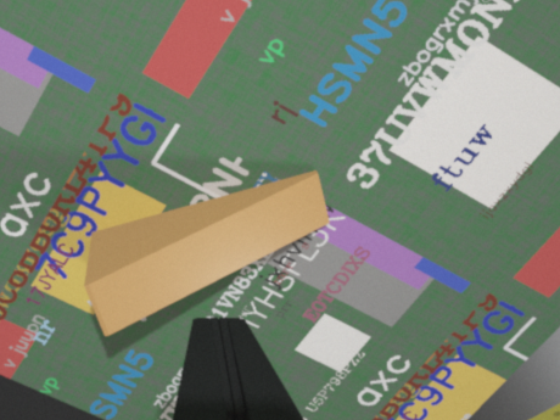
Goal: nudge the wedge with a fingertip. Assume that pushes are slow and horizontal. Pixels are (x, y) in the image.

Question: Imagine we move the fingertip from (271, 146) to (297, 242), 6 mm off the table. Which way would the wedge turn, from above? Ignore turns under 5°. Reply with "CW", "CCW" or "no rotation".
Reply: CW
